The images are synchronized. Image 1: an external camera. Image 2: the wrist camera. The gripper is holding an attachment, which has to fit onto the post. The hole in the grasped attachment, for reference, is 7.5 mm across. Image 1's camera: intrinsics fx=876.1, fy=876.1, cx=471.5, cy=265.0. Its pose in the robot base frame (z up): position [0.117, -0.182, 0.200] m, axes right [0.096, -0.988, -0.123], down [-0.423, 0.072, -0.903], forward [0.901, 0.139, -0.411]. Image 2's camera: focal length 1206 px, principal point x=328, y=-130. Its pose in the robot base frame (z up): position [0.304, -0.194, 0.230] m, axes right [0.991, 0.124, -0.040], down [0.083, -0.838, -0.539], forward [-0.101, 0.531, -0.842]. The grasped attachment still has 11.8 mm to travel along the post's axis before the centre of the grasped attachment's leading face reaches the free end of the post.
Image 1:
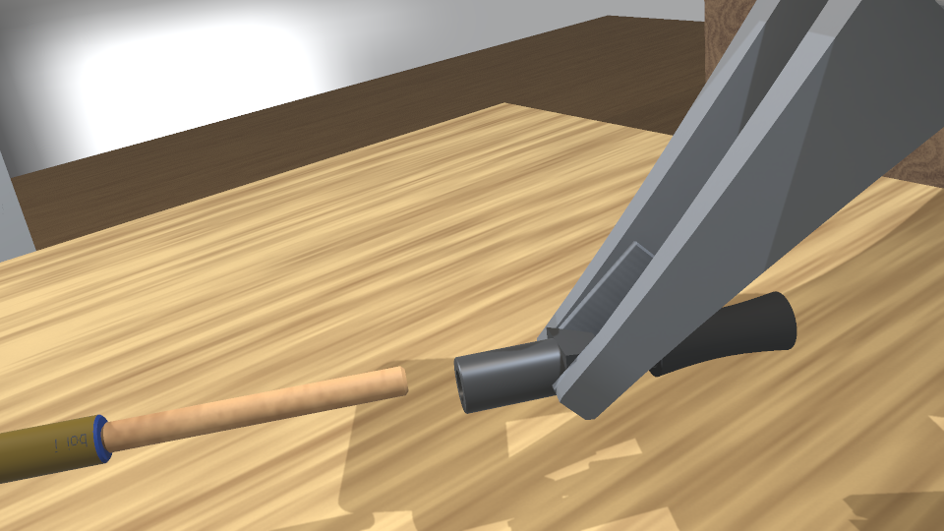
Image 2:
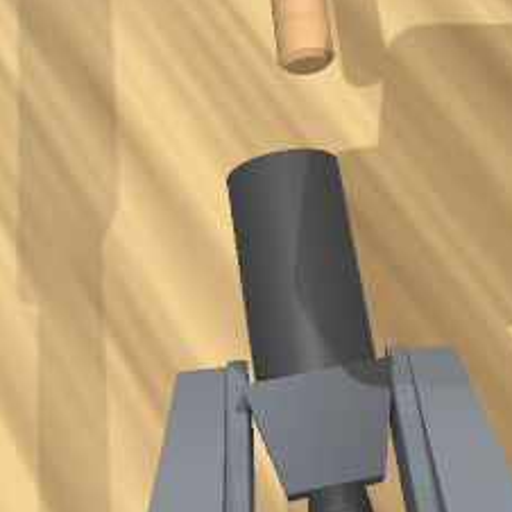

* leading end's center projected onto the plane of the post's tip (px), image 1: x=409, y=395
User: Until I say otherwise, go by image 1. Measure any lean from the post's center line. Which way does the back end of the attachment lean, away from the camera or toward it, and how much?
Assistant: Away from the camera, 3 degrees.
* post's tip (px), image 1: x=406, y=380
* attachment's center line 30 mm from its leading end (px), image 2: x=328, y=446
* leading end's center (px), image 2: x=282, y=168
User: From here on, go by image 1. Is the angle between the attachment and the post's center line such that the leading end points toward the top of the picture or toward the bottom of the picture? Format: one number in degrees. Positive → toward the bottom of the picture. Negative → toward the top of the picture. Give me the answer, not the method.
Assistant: 0
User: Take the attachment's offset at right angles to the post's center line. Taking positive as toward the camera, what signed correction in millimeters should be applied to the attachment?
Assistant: -3.1 mm
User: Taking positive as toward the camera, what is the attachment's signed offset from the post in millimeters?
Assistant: +3.1 mm
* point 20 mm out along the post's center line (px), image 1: x=490, y=363
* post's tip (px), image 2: x=307, y=65
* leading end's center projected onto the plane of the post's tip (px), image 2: x=271, y=75
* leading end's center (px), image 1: x=459, y=385
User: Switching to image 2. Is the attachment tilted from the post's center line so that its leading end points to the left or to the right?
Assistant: left
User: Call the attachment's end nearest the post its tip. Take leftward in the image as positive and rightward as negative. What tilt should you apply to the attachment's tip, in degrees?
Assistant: -3°
